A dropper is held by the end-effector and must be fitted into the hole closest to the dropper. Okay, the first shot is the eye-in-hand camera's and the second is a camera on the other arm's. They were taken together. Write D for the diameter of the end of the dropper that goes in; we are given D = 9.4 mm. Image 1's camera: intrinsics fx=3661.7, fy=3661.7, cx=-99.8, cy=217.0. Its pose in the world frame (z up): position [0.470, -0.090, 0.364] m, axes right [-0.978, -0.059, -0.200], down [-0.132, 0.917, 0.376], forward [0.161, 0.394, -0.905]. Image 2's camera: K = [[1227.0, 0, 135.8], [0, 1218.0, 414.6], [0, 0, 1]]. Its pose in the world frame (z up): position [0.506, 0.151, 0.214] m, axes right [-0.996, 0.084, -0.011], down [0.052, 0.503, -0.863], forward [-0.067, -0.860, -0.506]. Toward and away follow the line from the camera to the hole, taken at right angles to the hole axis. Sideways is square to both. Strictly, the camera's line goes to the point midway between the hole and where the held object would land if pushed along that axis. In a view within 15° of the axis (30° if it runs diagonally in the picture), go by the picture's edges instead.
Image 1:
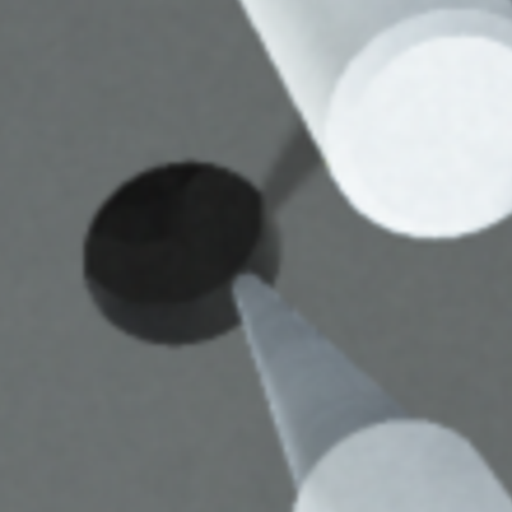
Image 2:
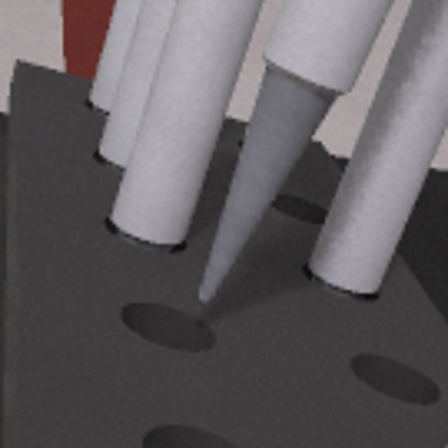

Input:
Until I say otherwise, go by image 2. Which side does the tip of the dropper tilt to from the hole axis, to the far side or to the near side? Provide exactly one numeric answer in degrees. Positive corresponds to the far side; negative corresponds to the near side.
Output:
-2
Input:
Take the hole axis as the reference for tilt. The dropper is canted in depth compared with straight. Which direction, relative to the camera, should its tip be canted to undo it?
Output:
Away from the camera
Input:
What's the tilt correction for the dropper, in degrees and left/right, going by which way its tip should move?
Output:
4° right
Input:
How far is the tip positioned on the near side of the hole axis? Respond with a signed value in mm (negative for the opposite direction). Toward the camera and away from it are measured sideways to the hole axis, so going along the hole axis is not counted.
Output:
-1
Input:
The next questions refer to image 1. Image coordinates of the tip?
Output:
[246, 286]
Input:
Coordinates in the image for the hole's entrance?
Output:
[182, 254]
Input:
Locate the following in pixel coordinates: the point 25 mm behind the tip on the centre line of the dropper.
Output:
[359, 461]
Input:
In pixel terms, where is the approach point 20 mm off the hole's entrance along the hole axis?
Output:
[237, 388]
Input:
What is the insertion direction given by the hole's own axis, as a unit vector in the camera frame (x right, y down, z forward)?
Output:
[-0.10, -0.40, 0.91]
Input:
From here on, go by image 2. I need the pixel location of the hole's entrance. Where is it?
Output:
[168, 326]
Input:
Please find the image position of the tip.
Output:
[204, 298]
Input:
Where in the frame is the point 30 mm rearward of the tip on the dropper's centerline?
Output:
[301, 83]
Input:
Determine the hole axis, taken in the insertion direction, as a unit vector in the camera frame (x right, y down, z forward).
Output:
[-0.28, 0.84, 0.46]
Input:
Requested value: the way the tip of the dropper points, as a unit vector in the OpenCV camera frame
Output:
[-0.36, 0.82, 0.44]
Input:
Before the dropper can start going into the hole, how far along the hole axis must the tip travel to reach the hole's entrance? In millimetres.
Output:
5 mm
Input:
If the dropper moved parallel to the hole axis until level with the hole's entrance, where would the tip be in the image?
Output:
[192, 331]
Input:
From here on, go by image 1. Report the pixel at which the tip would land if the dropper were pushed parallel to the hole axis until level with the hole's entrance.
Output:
[232, 255]
